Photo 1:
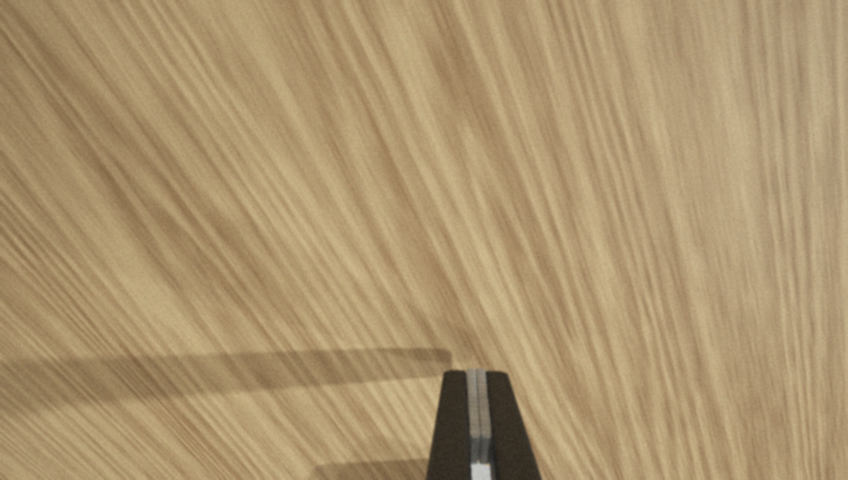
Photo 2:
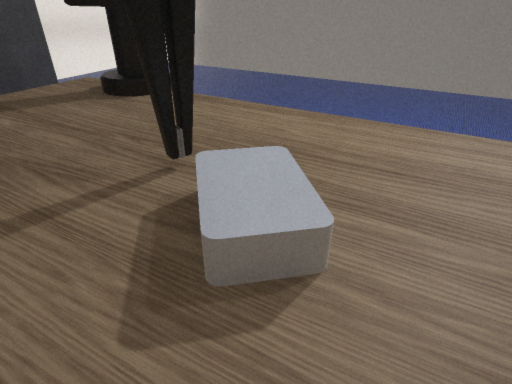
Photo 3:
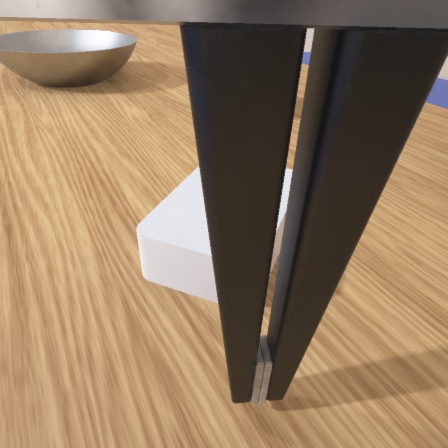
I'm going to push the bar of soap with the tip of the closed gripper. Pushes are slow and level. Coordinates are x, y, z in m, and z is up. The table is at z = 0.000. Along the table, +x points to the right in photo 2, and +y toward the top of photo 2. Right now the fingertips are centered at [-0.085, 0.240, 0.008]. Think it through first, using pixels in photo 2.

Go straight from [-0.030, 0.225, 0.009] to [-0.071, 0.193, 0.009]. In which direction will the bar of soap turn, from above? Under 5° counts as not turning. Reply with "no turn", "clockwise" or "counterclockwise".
Center of mass: [253, 202]
Path: [255, 164] to [187, 186]
Looking along the push, its line passes 0.044 m right of the center of mass.
Pushing on the right turns it counterclockwise.
Answer: counterclockwise
